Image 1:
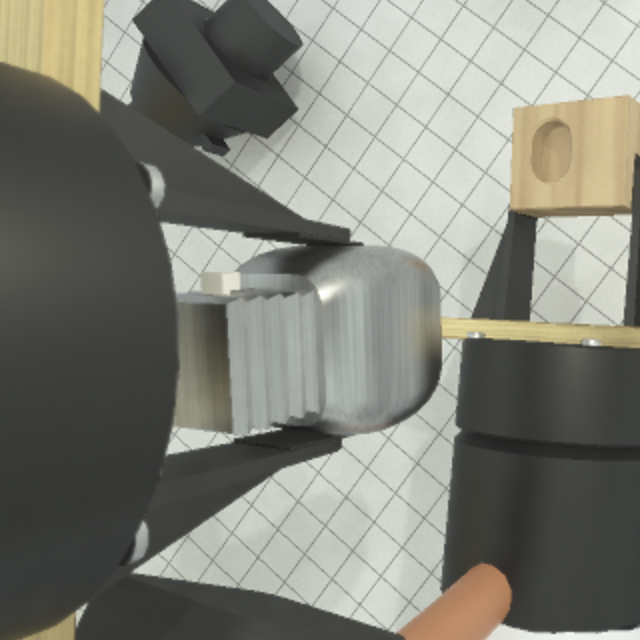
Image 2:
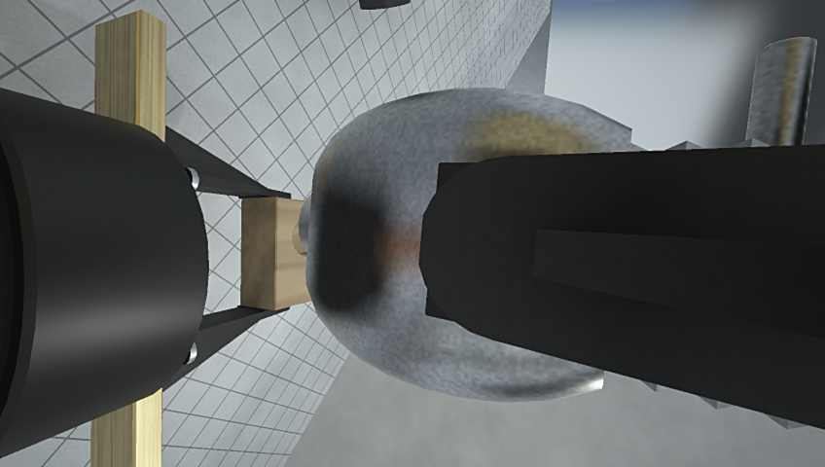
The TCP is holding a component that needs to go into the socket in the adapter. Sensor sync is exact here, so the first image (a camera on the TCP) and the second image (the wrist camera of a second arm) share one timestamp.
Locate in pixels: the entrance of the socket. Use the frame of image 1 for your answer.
x=549, y=151
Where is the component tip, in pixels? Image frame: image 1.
x=416, y=322
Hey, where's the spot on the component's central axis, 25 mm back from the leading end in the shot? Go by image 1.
x=333, y=337
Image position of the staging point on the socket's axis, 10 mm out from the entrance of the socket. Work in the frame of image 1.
x=530, y=142
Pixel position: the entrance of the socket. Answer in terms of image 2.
x=312, y=236
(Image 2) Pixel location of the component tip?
x=338, y=224
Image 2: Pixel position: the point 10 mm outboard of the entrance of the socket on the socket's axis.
x=334, y=237
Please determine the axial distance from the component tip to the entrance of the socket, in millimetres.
49.1 mm
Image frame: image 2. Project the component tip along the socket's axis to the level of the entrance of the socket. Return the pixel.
x=165, y=224
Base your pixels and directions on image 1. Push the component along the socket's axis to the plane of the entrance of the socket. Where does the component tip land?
x=533, y=321
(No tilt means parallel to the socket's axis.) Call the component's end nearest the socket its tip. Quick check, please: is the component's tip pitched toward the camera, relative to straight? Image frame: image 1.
No
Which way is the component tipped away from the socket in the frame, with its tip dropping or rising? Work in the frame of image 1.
rising
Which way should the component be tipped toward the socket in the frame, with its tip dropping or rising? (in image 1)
dropping
